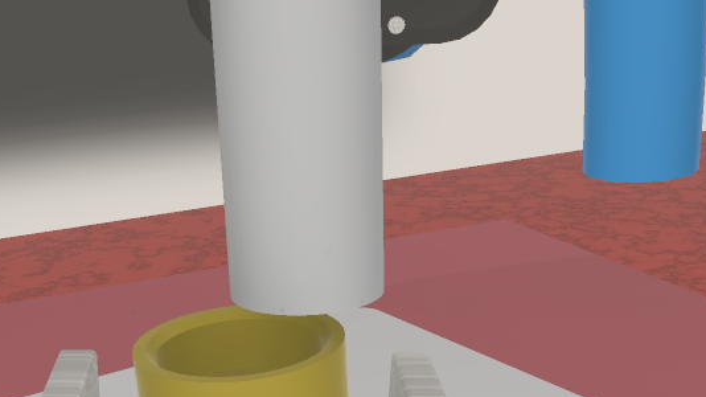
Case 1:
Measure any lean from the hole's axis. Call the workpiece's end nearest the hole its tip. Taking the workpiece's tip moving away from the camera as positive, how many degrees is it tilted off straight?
-2°
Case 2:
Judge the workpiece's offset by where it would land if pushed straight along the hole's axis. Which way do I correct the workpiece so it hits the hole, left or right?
left
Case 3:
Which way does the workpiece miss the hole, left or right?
right
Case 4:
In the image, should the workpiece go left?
Yes
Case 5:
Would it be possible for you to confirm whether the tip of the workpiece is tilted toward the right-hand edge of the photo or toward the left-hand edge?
It is tilted toward the left-hand edge.
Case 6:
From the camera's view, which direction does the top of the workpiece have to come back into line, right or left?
Left
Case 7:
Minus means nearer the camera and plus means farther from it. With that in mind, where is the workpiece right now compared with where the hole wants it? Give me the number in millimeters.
+8.9 mm
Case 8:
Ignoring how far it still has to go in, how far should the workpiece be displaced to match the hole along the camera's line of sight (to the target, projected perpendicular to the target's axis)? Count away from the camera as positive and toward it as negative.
-8.9 mm
